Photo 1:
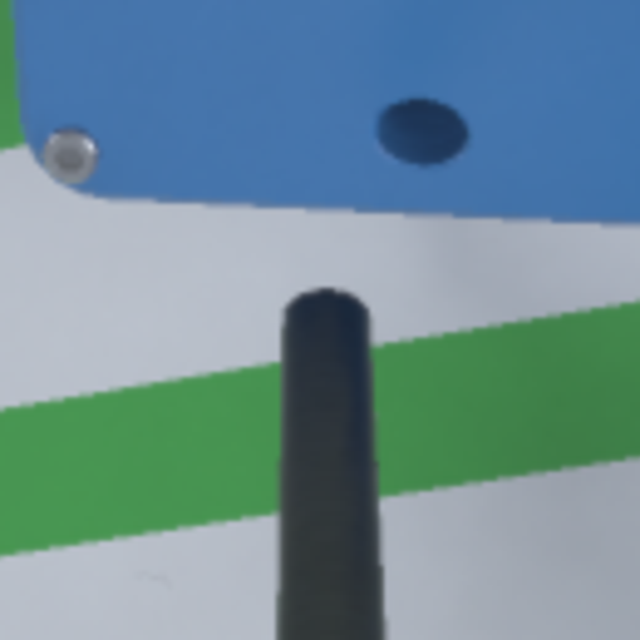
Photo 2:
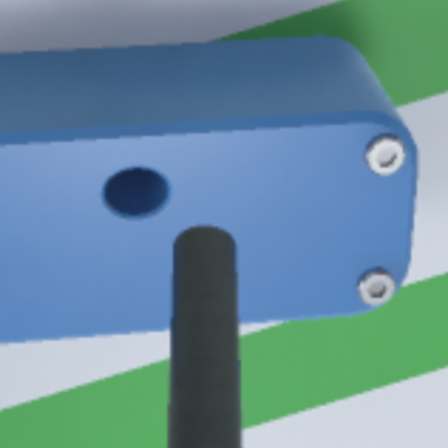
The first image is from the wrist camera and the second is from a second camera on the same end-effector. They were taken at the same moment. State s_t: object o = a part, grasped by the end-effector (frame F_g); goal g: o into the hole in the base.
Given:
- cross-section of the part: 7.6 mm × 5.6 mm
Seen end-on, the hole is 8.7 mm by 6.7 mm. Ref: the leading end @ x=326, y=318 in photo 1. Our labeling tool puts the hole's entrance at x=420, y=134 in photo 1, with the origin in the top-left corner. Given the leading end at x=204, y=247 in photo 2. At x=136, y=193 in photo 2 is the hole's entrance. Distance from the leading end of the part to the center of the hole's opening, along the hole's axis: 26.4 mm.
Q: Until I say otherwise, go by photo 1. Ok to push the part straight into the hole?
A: Not yet. Swing the part's back end 8.5° left and 2.9° to the far side, pivoting on its leading end. Move the part 4 mm right and 6 mm to the near side. Then push it straight in.
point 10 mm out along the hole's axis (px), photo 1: x=408, y=182
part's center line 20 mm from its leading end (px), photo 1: x=328, y=444
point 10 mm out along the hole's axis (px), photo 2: x=146, y=226
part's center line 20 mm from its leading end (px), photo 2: x=204, y=333
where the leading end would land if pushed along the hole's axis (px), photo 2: x=173, y=155
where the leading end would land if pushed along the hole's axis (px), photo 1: x=367, y=180
